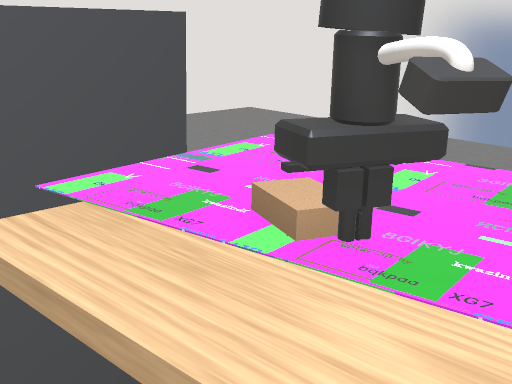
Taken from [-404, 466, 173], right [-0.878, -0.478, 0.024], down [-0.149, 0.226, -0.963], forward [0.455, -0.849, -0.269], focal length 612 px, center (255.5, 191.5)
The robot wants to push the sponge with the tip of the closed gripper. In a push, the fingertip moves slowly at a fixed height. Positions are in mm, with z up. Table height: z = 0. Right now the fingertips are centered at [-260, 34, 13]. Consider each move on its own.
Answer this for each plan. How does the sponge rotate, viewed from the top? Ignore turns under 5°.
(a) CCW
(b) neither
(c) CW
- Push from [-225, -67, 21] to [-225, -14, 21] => c
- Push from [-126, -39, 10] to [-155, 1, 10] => a
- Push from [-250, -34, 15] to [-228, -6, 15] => c
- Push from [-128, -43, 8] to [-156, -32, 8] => b
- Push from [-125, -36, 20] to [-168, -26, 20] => b
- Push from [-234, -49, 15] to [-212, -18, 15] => c
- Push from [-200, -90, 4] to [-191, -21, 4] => a
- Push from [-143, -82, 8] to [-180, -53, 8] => c
